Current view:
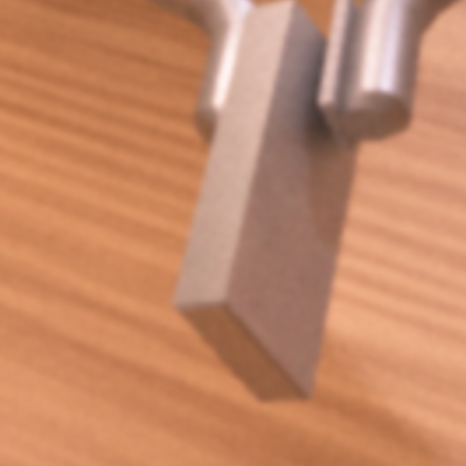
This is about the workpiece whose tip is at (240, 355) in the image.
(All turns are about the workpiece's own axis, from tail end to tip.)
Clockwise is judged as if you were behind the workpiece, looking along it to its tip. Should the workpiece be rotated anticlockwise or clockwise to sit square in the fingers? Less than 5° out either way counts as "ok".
Anticlockwise

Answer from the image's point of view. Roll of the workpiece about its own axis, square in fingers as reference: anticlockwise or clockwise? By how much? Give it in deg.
9° anticlockwise

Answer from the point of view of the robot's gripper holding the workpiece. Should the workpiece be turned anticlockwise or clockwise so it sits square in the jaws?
Anticlockwise
